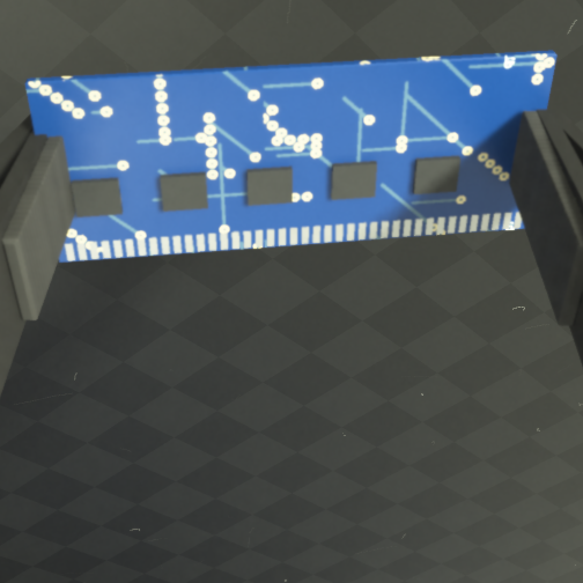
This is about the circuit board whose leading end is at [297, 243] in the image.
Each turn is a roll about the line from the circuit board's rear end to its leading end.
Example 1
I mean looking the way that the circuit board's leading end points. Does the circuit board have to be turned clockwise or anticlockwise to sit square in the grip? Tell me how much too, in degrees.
7° clockwise

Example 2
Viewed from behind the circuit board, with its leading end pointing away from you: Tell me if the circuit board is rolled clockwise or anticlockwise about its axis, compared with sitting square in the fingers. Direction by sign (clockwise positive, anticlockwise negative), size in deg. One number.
-7
